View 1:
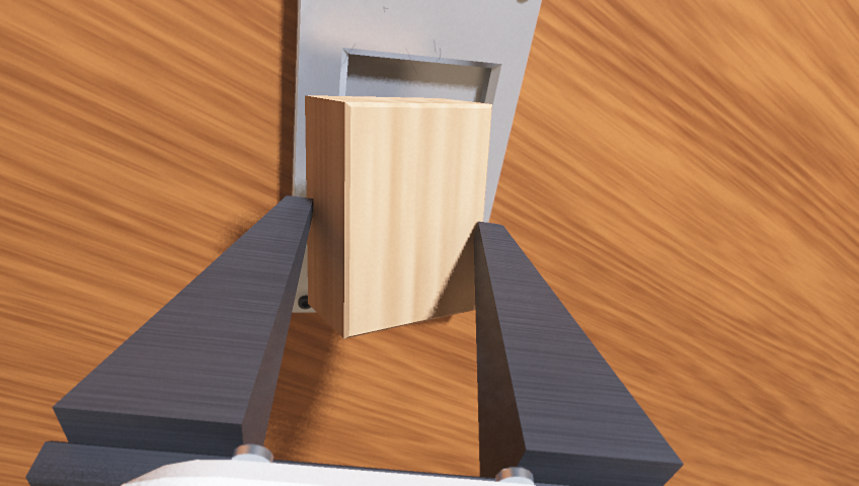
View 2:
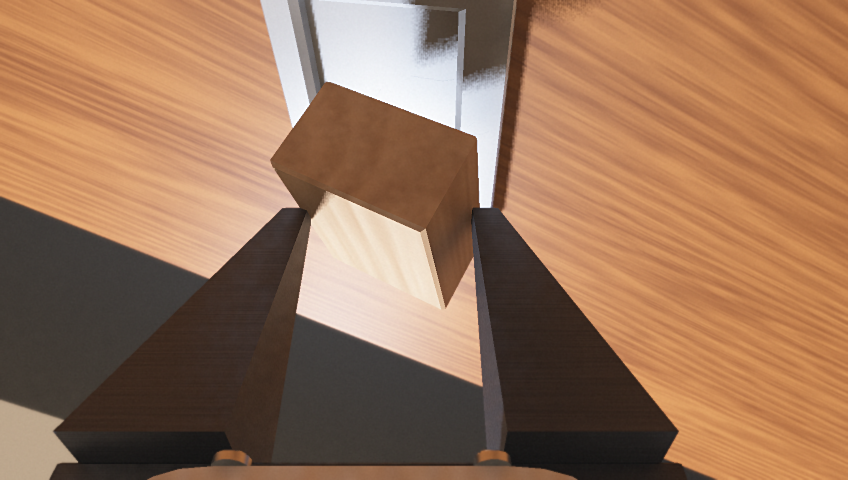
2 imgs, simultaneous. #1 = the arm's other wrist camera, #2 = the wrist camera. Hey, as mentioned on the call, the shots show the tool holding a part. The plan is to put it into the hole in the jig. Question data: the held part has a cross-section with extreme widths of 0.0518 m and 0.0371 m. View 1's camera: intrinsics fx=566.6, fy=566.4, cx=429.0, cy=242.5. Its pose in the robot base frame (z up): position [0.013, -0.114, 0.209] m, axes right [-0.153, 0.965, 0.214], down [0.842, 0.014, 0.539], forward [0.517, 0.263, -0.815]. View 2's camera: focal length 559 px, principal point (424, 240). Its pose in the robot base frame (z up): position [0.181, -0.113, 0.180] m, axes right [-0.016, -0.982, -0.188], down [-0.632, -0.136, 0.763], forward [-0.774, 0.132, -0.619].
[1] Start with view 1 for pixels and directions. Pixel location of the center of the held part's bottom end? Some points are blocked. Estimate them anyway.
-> (373, 198)

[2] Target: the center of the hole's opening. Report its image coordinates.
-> (410, 156)

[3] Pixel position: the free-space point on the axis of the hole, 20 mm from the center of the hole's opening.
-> (423, 186)

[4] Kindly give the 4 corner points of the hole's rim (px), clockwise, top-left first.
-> (349, 55), (494, 70), (458, 235), (335, 233)

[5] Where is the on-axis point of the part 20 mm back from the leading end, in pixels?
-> (412, 216)

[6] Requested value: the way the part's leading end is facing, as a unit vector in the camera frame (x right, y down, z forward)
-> [-0.53, -0.27, 0.80]

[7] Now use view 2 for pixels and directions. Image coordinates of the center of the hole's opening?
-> (382, 102)

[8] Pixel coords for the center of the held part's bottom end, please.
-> (415, 169)

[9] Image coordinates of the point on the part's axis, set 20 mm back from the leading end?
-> (376, 233)

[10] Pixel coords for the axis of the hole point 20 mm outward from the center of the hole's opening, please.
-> (365, 147)

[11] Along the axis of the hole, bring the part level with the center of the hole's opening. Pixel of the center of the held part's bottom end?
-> (433, 104)

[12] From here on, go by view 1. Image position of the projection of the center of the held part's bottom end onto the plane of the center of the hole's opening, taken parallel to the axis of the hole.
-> (361, 156)

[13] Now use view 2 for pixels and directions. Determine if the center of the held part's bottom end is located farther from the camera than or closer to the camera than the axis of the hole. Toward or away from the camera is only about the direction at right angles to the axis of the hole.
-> closer

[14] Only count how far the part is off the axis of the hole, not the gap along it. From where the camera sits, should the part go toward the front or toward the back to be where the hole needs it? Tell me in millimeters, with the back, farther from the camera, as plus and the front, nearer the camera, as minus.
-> +5.4 mm

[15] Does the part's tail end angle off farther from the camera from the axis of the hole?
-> yes

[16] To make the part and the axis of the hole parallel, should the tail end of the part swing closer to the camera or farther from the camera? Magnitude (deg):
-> closer, 21°
